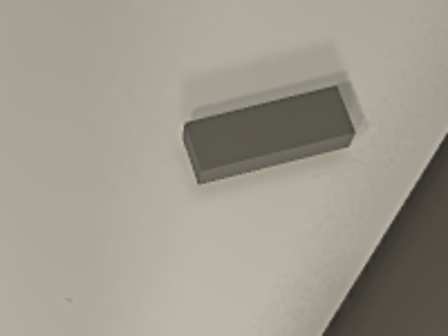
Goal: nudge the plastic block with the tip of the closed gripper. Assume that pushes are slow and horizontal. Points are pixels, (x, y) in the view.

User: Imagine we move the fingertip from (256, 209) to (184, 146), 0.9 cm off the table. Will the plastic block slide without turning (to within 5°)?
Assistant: No.
